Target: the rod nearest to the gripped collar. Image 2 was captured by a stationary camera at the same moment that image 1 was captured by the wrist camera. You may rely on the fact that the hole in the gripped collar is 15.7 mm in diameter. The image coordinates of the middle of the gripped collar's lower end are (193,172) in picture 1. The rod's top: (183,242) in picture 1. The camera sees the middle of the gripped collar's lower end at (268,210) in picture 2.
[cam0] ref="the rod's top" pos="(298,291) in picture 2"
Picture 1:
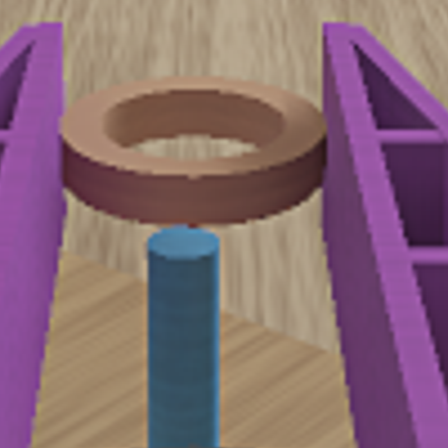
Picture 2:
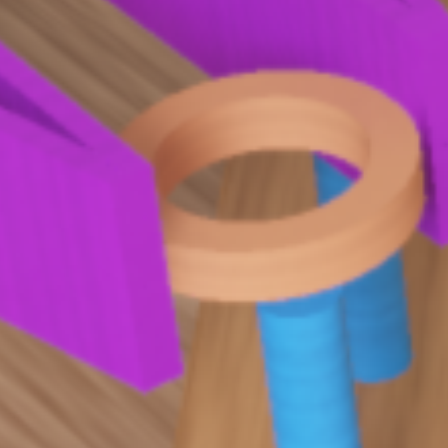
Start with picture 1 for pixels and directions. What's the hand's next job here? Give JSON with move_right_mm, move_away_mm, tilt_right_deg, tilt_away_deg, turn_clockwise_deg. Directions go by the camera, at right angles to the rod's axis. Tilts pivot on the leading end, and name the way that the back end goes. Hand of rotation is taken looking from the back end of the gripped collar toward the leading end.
{"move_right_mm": -0.9, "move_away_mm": 1.3, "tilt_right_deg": 0, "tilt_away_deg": 0, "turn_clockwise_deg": 0}
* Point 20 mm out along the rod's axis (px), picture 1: (182,21)
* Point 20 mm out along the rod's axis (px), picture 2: (267,60)
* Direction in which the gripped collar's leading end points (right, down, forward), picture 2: [0.08, 0.82, 0.57]
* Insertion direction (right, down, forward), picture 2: [0.08, 0.82, 0.57]
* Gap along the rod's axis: 7 mm
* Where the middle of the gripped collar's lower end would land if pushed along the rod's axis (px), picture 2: (278,288)
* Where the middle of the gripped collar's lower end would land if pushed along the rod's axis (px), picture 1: (193,248)
